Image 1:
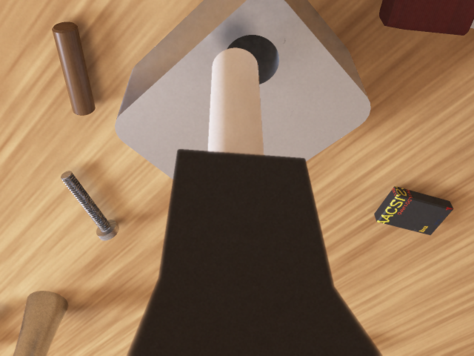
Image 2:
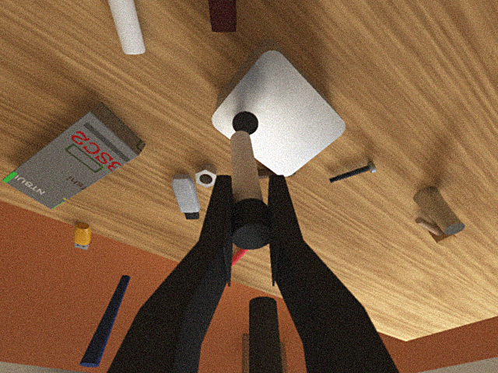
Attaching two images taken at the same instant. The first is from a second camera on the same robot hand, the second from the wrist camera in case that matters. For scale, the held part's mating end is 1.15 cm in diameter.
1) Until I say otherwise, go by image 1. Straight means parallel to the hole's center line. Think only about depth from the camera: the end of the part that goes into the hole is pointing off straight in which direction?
Toward the camera
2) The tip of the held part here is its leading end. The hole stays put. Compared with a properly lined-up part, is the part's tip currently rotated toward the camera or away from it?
The tip is rotated 5° toward the camera.
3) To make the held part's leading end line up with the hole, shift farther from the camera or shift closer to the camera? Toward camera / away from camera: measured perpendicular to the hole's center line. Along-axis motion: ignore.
farther
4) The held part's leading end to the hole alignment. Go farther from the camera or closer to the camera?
farther
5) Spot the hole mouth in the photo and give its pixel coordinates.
[251, 61]
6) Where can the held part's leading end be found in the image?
[235, 66]
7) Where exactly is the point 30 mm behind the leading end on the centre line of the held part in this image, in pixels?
[235, 145]
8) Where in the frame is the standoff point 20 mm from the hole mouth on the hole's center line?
[254, 100]
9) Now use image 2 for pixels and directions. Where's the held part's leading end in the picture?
[240, 139]
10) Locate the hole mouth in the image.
[245, 124]
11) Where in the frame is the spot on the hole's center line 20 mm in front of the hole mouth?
[245, 142]
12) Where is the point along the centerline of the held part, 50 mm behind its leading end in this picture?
[248, 204]
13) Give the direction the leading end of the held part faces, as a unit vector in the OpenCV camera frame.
[-0.10, -0.64, 0.76]
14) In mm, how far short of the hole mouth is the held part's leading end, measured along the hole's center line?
8.9 mm
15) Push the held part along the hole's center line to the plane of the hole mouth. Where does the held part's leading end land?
[240, 131]
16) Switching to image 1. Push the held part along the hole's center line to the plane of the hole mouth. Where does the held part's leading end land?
[234, 50]
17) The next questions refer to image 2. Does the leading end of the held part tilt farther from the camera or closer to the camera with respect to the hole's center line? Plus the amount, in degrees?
farther, 1 degree
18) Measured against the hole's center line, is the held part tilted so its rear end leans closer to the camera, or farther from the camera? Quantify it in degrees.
closer, 1 degree
